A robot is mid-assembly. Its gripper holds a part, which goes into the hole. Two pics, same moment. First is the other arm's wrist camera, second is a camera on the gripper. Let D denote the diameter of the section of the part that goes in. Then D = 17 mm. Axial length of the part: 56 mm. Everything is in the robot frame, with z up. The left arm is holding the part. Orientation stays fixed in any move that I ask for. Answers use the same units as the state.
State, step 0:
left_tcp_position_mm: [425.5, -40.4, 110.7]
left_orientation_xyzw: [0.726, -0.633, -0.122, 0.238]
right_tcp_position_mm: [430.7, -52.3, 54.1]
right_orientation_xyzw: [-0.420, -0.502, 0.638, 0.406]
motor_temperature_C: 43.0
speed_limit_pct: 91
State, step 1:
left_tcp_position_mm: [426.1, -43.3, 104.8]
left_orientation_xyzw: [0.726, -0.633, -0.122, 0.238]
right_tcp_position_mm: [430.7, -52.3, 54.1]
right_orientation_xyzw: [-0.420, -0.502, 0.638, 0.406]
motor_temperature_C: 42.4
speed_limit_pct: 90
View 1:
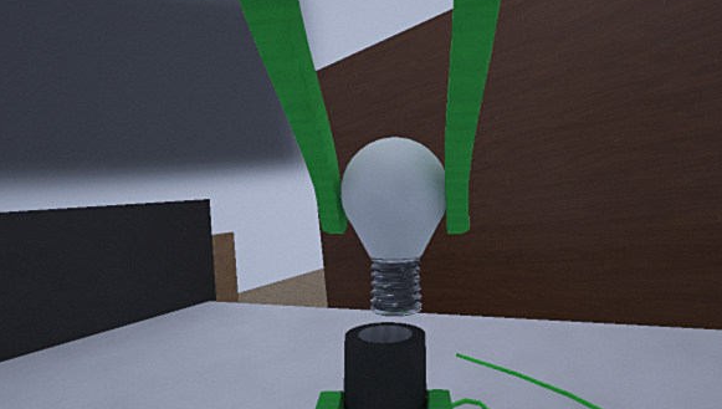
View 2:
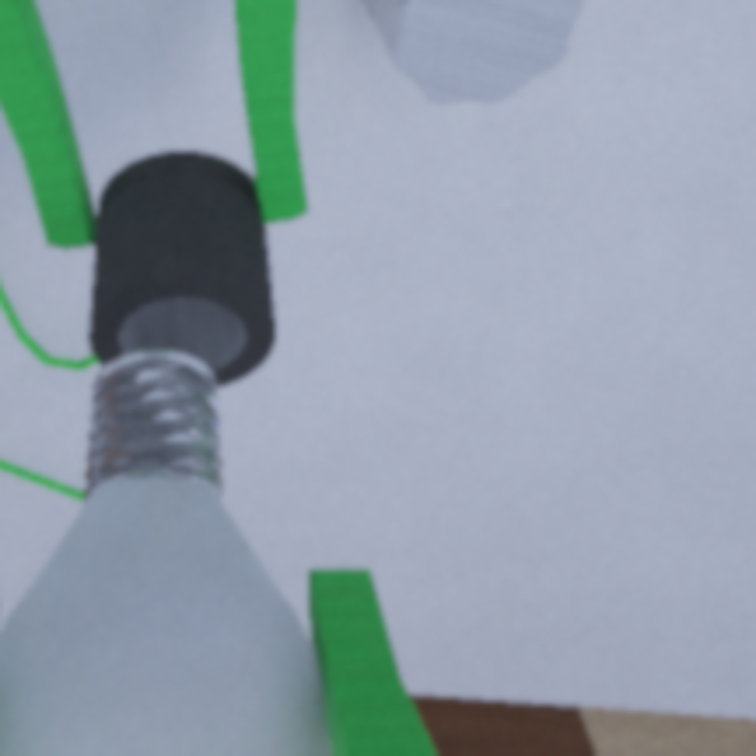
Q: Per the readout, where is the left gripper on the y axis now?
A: -43.3 mm
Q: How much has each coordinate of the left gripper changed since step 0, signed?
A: [0.6, -2.9, -5.9]
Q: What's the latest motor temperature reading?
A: 42.4 C
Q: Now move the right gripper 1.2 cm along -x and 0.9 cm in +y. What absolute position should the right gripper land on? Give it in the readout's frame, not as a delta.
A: [418.7, -43.3, 54.1]
